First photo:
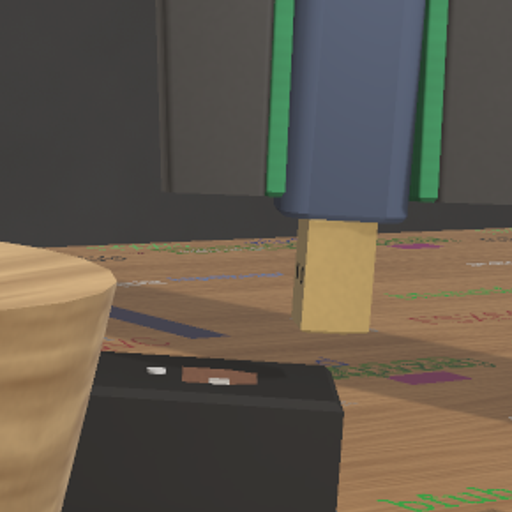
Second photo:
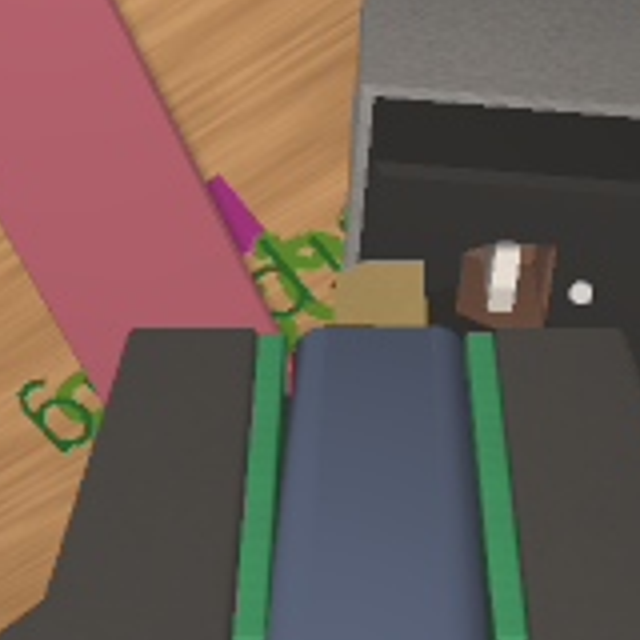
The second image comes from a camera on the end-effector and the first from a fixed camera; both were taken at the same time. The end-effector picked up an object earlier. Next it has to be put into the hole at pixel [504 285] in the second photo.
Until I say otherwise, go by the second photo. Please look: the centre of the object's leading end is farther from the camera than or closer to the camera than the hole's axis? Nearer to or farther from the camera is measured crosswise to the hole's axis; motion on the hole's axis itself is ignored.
Closer
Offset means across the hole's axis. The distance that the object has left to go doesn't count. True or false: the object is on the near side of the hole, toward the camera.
True
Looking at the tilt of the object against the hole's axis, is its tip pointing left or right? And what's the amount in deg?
Right, 0.1 degrees
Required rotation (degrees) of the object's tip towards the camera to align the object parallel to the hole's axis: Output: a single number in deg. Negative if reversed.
0.1
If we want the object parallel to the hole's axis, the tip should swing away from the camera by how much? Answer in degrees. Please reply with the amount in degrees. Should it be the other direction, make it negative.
-0.1
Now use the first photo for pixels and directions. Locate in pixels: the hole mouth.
(219, 376)
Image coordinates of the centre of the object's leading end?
(330, 327)
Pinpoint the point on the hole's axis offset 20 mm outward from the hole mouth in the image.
(232, 192)
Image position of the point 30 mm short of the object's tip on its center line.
(352, 43)
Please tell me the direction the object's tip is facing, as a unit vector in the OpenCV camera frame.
[-0.05, 0.98, 0.17]
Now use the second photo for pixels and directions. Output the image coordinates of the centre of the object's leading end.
(379, 299)
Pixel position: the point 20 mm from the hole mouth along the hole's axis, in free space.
(521, 417)
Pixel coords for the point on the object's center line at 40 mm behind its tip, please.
(376, 629)
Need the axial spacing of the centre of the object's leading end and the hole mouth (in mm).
6.3 mm
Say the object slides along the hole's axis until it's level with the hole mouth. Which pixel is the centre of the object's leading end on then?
(379, 262)
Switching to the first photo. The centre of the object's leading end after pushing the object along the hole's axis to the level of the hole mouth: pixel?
(325, 385)
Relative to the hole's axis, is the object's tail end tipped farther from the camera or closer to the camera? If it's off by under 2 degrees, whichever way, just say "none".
none
